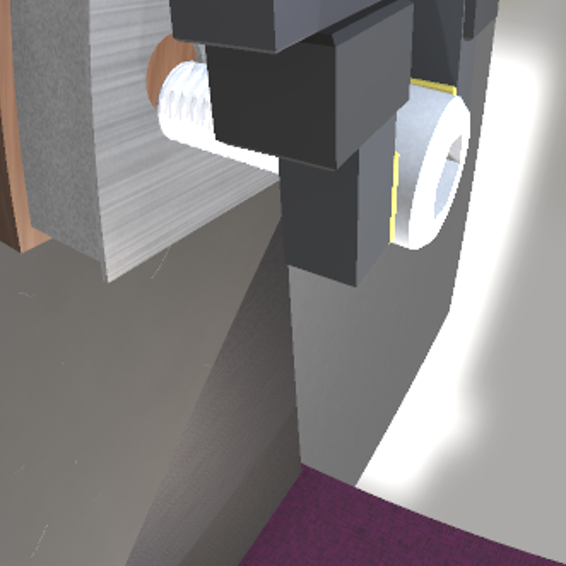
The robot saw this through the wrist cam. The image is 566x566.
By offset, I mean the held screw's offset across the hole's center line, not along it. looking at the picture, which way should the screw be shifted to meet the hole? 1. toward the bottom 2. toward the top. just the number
2
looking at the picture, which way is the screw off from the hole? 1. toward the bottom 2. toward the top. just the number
1
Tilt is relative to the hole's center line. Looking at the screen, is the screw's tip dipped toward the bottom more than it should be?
No
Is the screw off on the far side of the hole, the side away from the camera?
No
